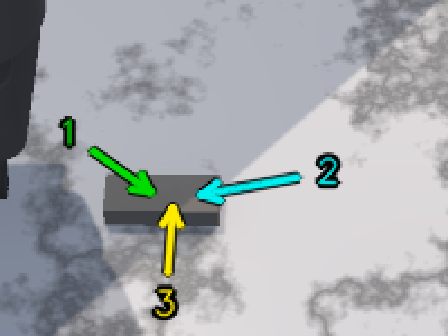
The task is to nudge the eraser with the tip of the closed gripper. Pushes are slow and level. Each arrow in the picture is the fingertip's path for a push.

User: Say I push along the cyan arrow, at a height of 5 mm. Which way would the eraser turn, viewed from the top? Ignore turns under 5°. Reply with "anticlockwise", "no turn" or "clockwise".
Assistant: no turn
